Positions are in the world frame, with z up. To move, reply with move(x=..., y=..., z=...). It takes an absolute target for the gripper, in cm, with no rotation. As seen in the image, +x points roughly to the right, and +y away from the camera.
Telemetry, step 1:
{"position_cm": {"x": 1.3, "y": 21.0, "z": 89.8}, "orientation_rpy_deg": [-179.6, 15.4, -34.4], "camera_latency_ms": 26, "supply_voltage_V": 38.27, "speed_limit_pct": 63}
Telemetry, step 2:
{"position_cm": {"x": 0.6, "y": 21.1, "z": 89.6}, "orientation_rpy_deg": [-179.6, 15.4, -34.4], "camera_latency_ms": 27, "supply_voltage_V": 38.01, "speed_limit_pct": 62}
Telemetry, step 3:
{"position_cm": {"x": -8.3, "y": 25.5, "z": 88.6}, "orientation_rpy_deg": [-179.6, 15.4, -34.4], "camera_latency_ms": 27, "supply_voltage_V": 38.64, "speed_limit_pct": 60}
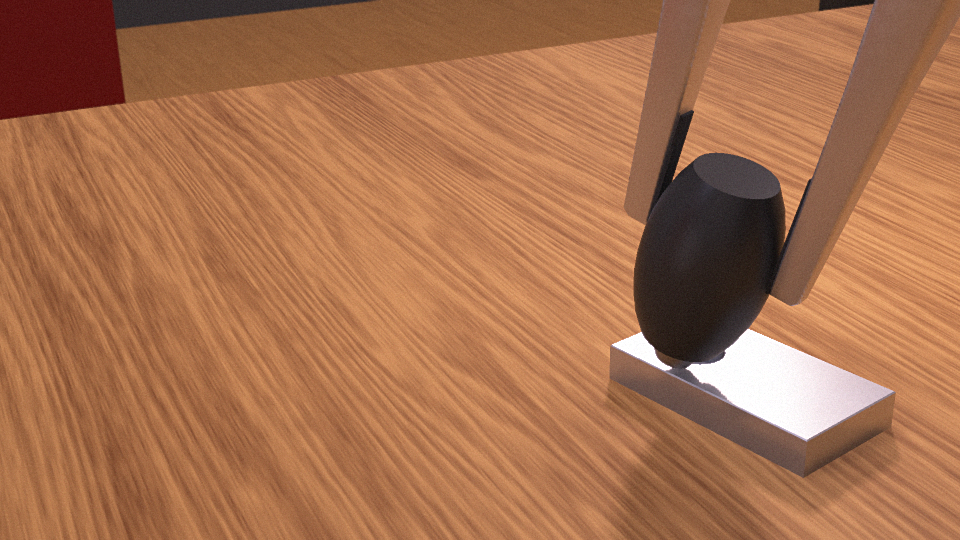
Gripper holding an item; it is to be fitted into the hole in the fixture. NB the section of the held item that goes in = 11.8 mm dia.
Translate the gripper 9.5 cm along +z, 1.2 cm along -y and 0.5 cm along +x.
move(x=-7.8, y=24.3, z=98.1)
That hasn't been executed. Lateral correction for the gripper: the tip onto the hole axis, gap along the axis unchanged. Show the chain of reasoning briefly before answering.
Now at {"x": -8.3, "y": 25.5, "z": 88.6}
Move by {"x": 0.6, "y": 0.8, "z": 0.0}
x: -8.3 + 0.6 = -7.7
y: 25.5 + 0.8 = 26.3
z: 88.6 + 0.0 = 88.6
So: move(x=-7.7, y=26.3, z=88.6)
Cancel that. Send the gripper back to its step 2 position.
move(x=0.6, y=21.1, z=89.6)
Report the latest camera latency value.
27 ms
